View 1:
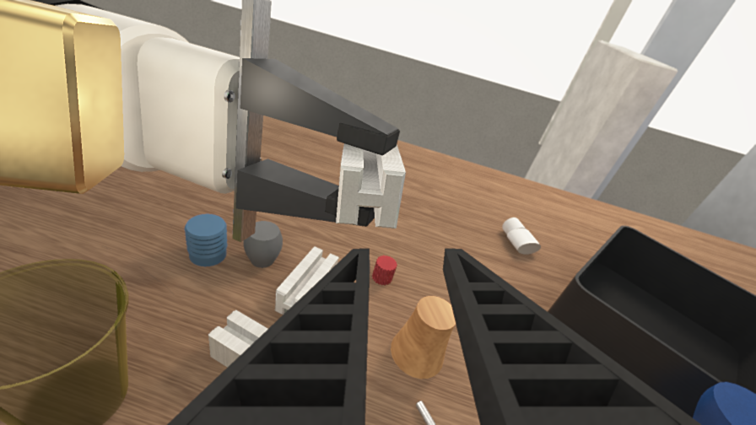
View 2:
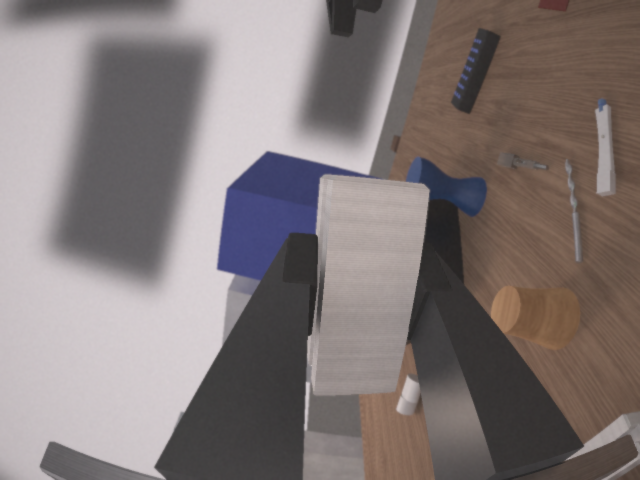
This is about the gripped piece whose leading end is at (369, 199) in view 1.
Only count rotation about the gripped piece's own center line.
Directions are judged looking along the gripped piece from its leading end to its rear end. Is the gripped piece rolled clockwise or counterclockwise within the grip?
Counterclockwise
